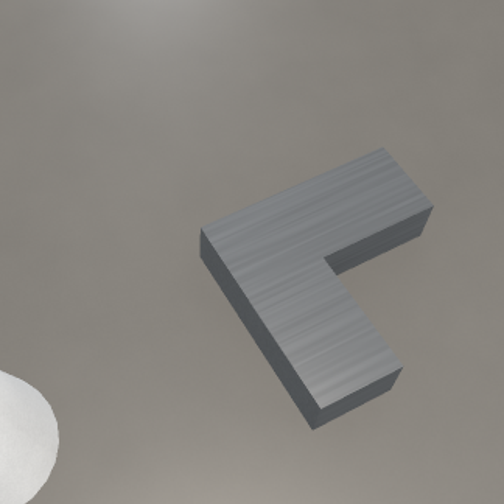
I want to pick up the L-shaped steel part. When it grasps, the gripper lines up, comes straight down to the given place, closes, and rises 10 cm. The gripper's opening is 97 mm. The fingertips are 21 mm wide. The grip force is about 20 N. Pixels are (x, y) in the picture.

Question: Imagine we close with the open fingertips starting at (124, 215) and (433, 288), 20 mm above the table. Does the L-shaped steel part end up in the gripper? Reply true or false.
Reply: false
